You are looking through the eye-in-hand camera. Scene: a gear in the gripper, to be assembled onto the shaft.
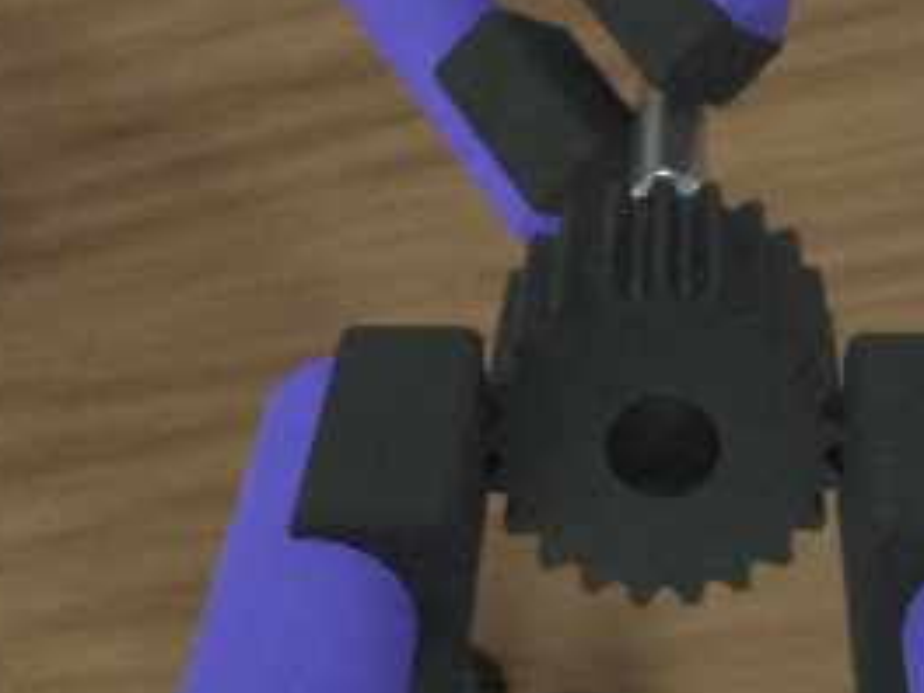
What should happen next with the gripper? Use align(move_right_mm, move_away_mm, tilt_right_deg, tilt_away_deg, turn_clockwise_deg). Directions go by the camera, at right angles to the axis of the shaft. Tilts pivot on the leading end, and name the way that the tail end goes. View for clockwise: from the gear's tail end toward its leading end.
align(0.0, 2.1, 0, -4, 0)
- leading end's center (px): (665, 328)
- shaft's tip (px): (668, 211)
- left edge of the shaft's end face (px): (634, 210)
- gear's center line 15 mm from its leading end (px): (663, 445)
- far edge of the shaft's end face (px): (667, 243)
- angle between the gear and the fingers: 5.7°
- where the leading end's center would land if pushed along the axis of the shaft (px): (668, 188)
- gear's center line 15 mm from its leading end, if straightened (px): (663, 430)
